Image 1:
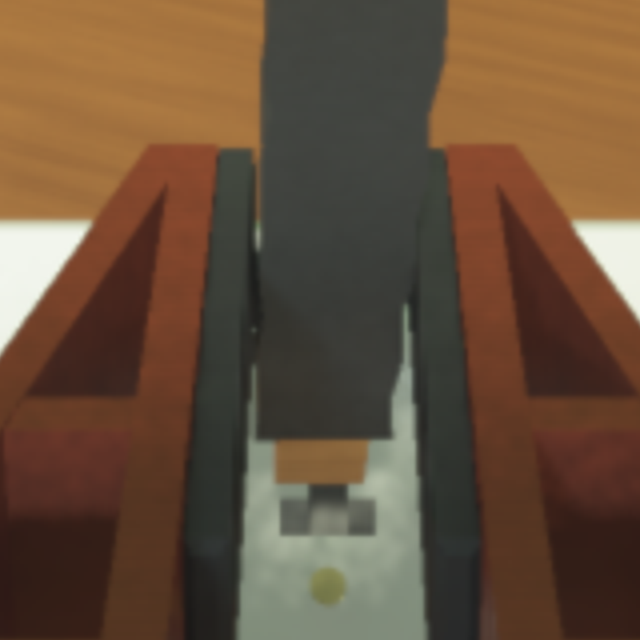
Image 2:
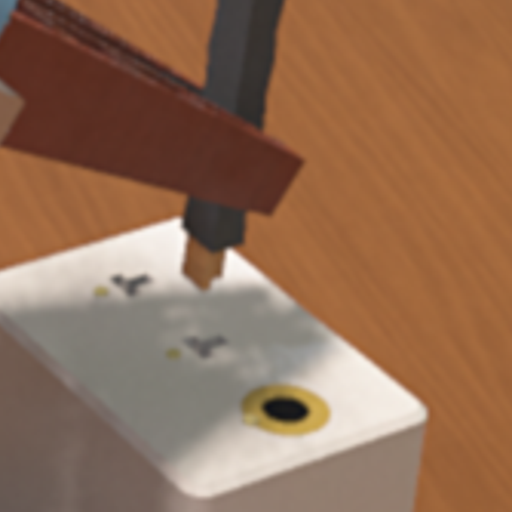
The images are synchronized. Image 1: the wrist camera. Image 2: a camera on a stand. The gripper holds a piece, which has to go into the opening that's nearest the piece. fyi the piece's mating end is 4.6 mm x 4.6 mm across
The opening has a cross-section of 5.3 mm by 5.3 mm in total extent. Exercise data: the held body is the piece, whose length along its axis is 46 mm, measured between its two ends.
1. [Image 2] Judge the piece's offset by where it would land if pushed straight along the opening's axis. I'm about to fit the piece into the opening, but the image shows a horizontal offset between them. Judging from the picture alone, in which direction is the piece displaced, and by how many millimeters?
Left, 1.2 mm.
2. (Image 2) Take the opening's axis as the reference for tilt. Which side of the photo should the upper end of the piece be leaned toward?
The left.
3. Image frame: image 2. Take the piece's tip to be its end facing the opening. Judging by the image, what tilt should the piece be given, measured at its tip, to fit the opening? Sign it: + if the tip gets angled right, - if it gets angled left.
3°
